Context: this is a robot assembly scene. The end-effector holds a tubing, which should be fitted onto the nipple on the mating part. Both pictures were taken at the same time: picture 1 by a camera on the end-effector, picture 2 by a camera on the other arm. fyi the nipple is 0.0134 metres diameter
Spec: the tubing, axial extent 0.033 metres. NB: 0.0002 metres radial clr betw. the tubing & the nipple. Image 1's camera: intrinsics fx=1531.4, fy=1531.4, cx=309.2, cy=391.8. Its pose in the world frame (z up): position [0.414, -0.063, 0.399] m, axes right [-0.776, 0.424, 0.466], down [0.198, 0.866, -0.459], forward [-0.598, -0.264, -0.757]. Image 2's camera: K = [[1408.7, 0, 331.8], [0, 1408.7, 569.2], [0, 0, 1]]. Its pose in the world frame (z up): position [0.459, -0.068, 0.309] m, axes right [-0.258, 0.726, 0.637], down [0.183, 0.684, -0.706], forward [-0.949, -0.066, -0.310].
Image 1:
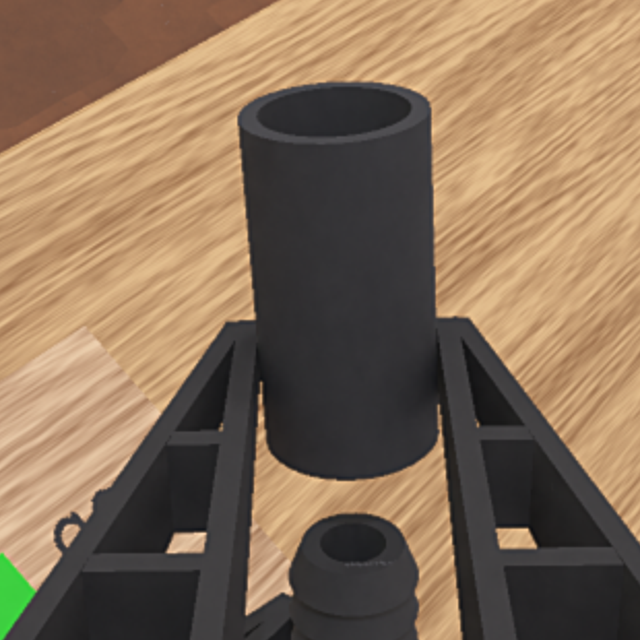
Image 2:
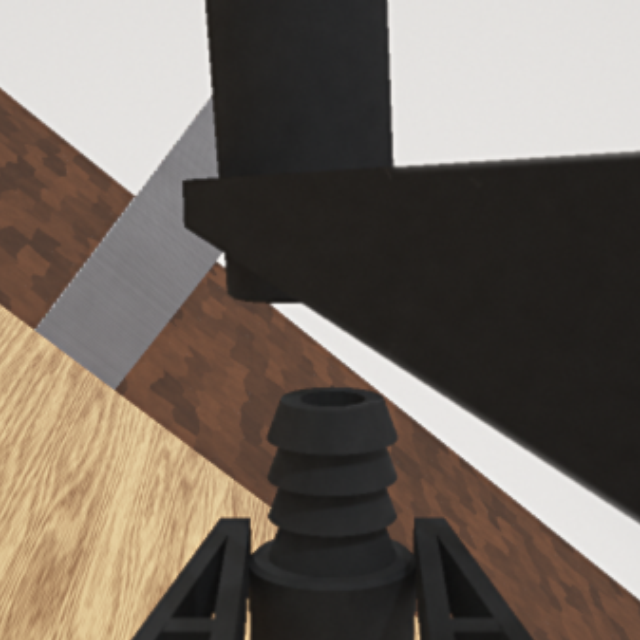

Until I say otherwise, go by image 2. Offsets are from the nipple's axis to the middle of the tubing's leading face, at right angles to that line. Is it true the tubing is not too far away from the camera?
No
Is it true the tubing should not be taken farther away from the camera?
Yes
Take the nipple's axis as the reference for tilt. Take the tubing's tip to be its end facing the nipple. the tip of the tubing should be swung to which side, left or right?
left
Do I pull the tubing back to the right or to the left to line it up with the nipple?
right
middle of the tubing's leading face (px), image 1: [352, 436]
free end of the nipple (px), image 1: [353, 542]
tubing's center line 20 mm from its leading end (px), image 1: [341, 250]
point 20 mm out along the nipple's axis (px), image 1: [350, 370]
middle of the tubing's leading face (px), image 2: [312, 289]
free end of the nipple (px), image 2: [332, 398]
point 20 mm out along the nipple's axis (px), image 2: [332, 194]
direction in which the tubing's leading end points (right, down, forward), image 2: [0.05, 0.94, 0.34]
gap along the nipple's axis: 10.4 mm
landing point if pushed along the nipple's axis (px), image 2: [313, 391]
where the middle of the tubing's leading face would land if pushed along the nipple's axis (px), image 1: [353, 521]
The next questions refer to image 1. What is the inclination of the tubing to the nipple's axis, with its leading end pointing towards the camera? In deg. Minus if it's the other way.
2
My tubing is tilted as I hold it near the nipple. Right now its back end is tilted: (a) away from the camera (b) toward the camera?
a
